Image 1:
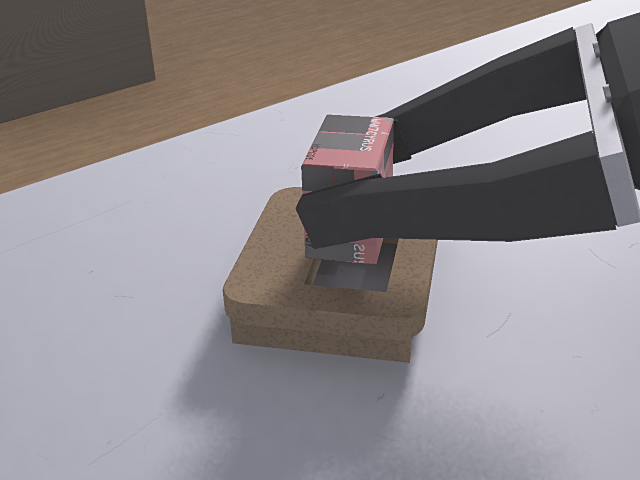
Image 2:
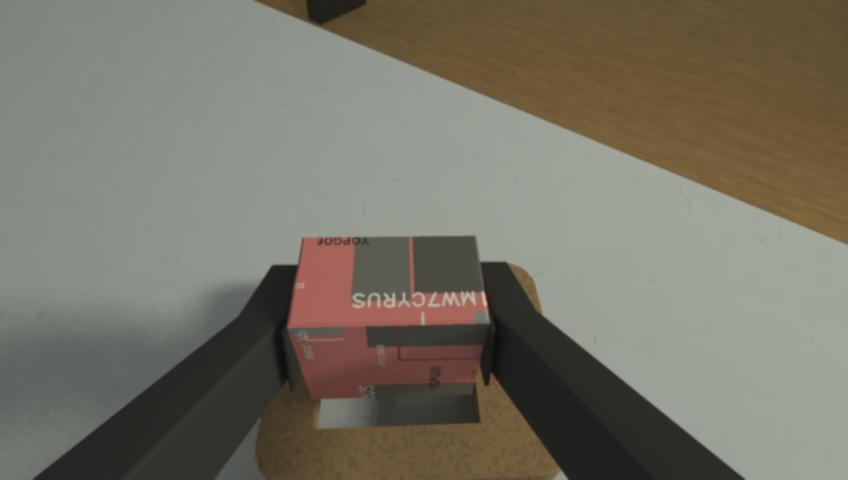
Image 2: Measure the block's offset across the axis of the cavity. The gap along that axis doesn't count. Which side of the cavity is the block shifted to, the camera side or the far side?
The far side, 1 mm.

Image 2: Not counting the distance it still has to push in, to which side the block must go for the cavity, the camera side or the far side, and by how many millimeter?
To the camera side, 1 mm.

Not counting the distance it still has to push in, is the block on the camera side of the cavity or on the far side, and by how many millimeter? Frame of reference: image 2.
On the far side, 1 mm.

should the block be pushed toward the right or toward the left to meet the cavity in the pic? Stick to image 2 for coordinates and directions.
toward the right

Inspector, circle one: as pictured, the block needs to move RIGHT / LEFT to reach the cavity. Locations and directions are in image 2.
Right
